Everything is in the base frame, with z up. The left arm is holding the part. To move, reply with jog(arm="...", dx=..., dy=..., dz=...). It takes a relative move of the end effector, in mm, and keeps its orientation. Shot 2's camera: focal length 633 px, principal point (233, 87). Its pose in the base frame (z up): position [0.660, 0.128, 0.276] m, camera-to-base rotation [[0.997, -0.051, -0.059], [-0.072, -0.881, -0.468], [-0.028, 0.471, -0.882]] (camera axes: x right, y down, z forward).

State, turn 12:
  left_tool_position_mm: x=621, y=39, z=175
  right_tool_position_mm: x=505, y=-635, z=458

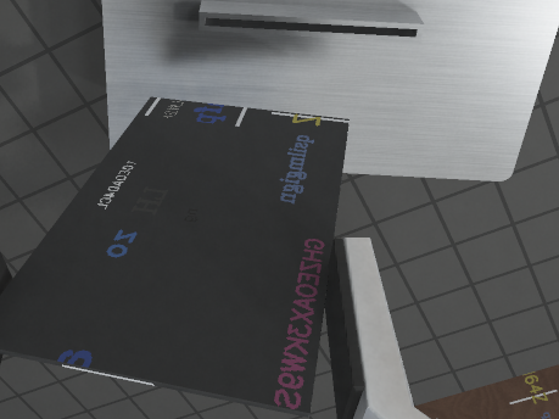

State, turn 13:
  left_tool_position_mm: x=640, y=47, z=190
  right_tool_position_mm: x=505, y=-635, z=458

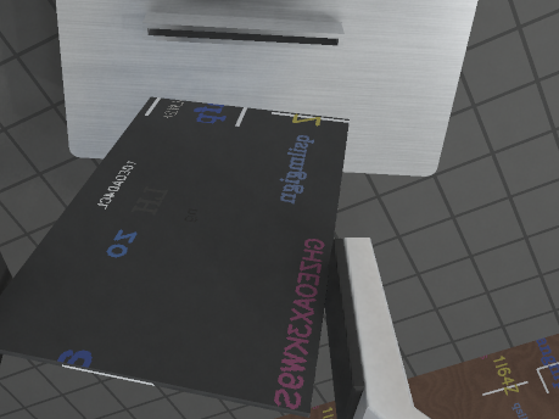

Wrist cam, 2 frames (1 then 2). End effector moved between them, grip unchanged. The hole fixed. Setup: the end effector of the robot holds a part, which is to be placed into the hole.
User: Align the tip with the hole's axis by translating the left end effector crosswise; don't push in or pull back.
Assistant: jog(arm="left", dx=-1, dy=11, dz=0)
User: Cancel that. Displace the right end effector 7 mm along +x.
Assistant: jog(arm="right", dx=7, dy=0, dz=0)
